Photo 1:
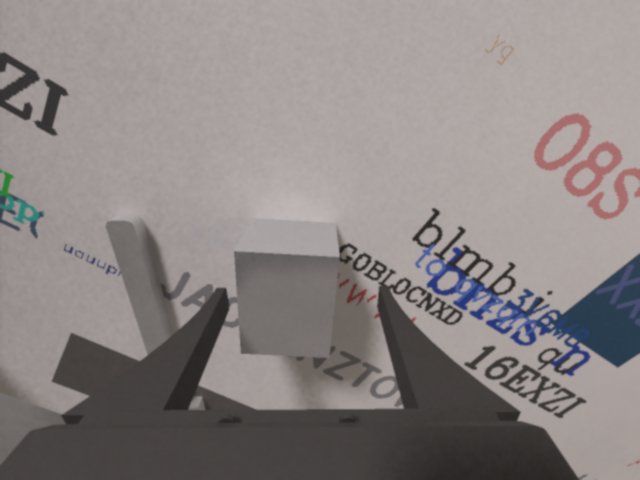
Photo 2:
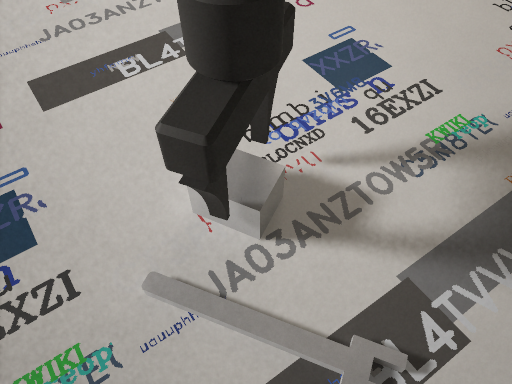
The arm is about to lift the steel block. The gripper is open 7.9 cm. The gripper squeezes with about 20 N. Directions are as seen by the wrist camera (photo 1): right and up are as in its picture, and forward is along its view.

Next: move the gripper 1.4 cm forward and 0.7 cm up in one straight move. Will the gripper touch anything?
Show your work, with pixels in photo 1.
Path of the gripper's tip: (302, 296) to (304, 280)
Height above the table: 3.0 cm to 1.4 cm
Nothing is in the way.
Answer: No.
